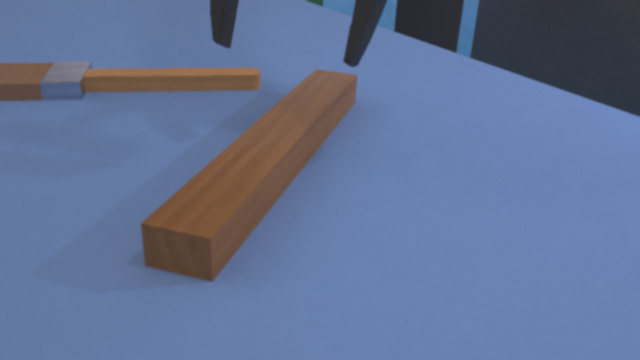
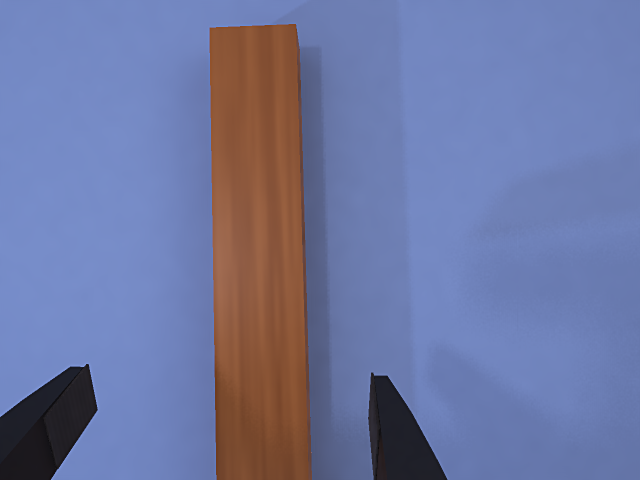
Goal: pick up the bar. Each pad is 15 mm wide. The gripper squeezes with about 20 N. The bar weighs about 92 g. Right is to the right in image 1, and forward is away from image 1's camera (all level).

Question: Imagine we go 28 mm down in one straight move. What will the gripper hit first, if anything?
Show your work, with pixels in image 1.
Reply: Path of the gripper's tip: (283, 54) to (283, 104)
Height above the table: 63 mm to 35 mm
Nothing is in the way.
Answer: Nothing
